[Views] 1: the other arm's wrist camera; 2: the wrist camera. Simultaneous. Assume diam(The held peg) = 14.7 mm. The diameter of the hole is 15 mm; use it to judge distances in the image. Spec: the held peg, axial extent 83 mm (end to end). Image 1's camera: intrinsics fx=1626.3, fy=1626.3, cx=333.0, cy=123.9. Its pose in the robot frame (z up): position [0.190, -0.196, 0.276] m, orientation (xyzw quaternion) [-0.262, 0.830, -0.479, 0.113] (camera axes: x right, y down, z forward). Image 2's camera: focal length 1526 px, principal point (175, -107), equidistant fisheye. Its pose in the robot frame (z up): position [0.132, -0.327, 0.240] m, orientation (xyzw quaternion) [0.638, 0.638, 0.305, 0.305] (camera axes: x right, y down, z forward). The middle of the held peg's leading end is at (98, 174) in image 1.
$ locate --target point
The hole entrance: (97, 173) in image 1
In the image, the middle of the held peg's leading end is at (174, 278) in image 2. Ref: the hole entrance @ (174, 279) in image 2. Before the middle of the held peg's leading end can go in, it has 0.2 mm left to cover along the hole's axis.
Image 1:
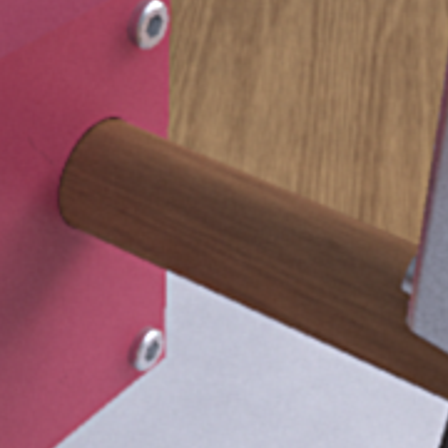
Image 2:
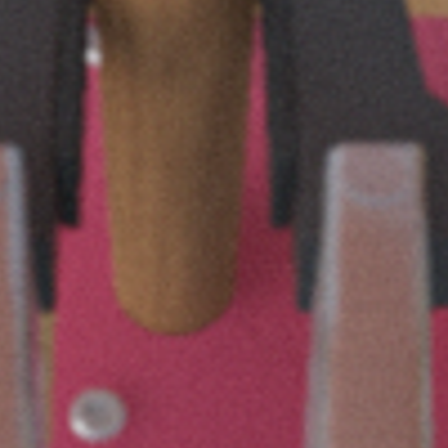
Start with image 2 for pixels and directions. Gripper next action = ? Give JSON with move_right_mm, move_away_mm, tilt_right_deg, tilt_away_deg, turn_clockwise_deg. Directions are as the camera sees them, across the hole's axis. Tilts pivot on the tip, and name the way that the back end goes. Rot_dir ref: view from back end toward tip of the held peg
{"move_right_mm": 0.0, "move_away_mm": 0.0, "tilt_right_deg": 0, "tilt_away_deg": 0, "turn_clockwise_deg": 0}
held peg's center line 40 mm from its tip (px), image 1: (368, 293)
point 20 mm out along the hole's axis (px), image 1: (226, 230)
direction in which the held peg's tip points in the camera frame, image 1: [-0.84, -0.33, 0.44]
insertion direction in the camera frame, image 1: [-0.84, -0.33, 0.44]
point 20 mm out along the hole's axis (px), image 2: (174, 205)
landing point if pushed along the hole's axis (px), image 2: (174, 279)
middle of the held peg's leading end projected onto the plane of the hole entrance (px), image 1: (97, 173)
